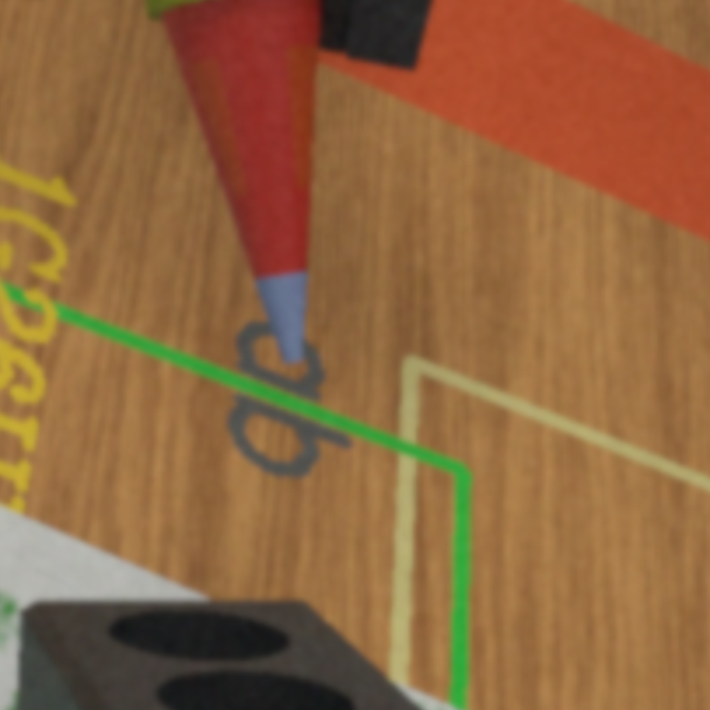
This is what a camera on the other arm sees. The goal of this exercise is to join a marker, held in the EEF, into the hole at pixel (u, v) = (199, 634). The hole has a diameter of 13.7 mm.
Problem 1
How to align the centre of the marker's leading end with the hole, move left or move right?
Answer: Left
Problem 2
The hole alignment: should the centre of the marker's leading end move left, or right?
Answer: Left
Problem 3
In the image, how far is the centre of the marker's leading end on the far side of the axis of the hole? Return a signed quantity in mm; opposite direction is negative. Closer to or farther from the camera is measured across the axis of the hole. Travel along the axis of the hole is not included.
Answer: 2.0
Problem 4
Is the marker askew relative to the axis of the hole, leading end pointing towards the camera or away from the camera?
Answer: Towards
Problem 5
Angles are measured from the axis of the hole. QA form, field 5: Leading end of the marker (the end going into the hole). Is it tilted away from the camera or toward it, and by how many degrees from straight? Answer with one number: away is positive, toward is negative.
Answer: -6°
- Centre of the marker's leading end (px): (293, 362)
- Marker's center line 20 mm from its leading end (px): (250, 71)
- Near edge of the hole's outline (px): (195, 660)
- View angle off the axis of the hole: 74°
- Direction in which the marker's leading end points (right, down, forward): [0.15, 0.95, 0.27]
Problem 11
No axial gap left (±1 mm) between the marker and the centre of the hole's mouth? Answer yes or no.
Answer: No
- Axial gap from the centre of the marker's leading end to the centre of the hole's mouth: 20.3 mm
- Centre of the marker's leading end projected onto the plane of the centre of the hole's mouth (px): (271, 632)
